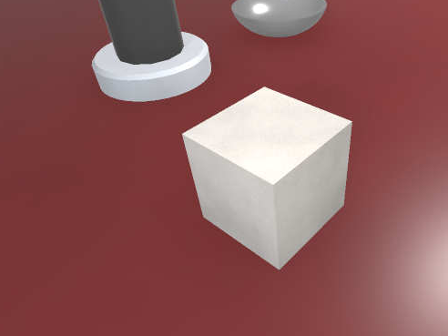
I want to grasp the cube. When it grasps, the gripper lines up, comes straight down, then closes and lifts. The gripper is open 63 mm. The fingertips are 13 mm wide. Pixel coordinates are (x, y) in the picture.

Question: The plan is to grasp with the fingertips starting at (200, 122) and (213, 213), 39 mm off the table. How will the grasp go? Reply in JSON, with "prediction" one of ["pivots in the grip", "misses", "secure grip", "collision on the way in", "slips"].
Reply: {"prediction": "slips"}
